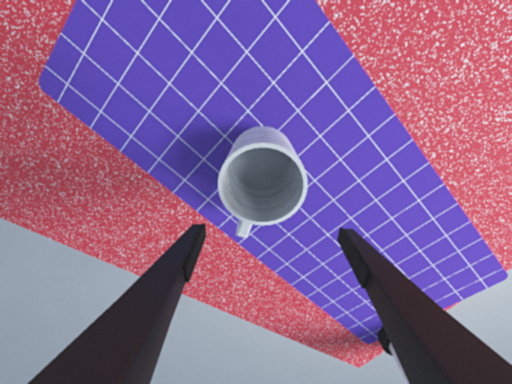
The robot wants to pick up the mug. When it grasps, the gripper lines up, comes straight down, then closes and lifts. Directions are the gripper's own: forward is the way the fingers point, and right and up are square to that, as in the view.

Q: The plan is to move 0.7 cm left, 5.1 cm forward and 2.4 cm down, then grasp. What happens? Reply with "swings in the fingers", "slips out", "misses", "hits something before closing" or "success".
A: slips out
